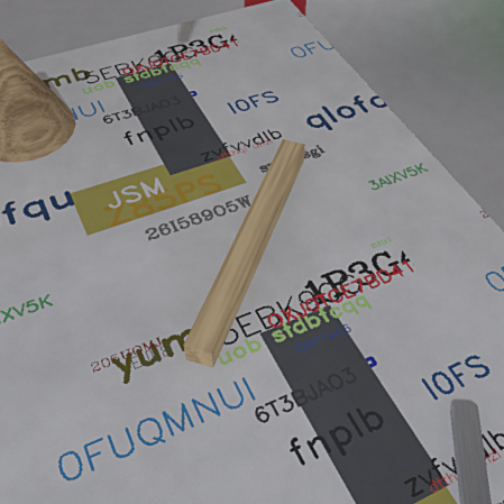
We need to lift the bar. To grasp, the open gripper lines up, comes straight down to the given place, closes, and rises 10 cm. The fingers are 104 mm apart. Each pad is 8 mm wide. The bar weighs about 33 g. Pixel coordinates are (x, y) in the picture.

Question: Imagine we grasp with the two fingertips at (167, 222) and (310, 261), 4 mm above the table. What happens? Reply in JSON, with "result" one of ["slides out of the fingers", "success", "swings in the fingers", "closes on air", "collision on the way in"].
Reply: {"result": "success"}
